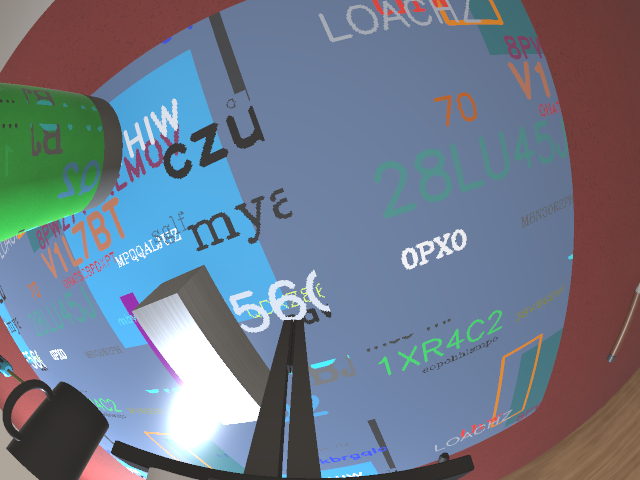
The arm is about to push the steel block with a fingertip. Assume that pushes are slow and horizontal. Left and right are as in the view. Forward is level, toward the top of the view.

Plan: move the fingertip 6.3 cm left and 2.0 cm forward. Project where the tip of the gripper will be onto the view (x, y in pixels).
(166, 282)

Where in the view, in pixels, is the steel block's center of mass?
(211, 353)

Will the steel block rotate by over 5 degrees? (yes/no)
yes

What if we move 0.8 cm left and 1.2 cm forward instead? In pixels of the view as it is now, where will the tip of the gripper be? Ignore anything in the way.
(274, 302)

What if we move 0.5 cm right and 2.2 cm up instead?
(304, 352)

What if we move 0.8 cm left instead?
(277, 323)

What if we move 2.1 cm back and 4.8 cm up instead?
(290, 434)
